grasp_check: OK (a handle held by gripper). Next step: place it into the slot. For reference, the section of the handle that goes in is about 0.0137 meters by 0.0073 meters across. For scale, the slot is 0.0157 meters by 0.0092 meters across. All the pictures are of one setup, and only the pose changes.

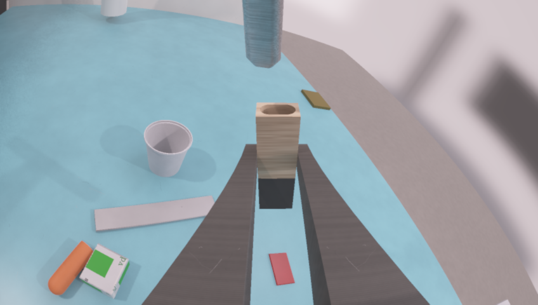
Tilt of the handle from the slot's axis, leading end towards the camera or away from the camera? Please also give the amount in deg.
22 degrees away
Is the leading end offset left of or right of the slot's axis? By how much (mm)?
6.1 mm left
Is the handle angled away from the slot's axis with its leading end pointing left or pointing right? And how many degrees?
1 degree left
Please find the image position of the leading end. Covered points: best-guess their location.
(263, 64)

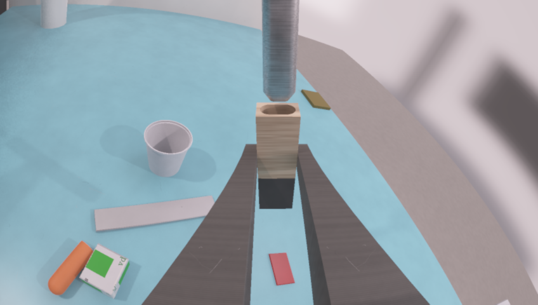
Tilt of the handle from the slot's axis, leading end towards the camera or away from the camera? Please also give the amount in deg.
0 degrees
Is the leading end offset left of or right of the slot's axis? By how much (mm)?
0.5 mm right
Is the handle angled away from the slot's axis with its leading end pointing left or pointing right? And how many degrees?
0 degrees
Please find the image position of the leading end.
(279, 99)

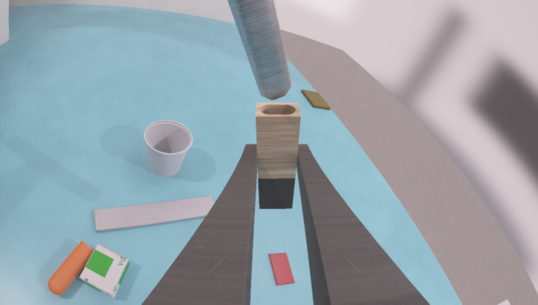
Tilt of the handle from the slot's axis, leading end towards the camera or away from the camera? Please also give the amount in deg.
21 degrees away
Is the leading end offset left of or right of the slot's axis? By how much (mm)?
0.3 mm left
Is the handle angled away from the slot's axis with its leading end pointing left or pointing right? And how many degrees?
11 degrees right
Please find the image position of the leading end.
(277, 94)

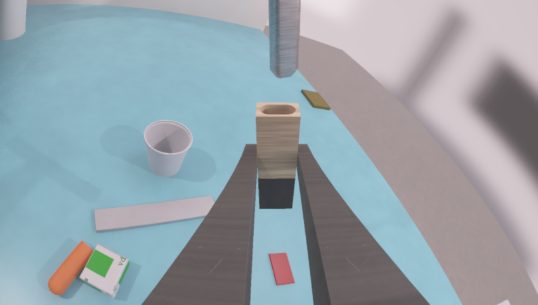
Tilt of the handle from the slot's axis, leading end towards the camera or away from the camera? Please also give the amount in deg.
5 degrees away
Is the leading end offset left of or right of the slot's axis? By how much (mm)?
2.5 mm right
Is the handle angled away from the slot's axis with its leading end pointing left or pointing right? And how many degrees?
1 degree right
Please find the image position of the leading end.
(284, 75)

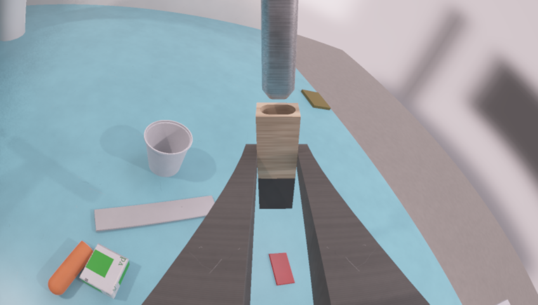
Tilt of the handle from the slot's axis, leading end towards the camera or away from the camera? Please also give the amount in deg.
0 degrees
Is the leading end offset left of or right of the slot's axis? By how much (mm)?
0.0 mm
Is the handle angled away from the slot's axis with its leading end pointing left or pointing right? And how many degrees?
0 degrees
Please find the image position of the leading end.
(278, 97)

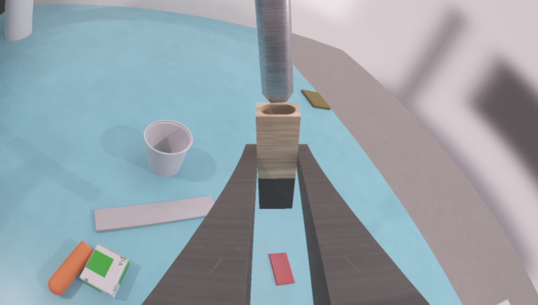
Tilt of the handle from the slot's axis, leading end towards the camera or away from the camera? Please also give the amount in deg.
4 degrees towards
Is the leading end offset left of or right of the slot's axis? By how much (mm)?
0.1 mm right
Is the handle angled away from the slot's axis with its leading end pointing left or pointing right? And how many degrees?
4 degrees right
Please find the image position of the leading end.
(278, 100)

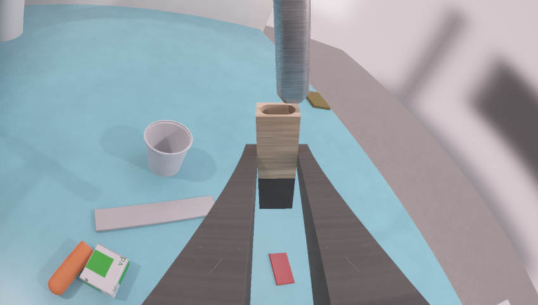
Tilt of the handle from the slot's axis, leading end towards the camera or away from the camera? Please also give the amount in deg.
1 degree away
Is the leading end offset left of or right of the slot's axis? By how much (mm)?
6.4 mm right
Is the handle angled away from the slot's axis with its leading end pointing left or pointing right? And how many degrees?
3 degrees right
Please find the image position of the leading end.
(292, 101)

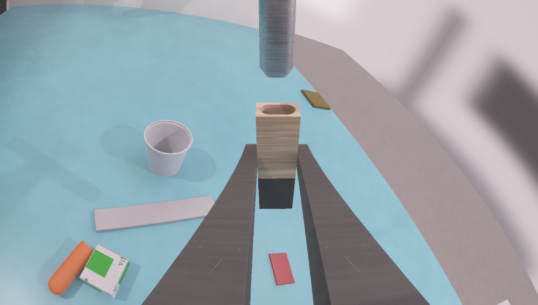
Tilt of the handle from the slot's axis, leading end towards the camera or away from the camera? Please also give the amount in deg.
0 degrees
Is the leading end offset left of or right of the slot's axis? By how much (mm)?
0.8 mm left
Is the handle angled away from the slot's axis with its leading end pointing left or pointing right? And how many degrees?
0 degrees
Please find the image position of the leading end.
(276, 75)
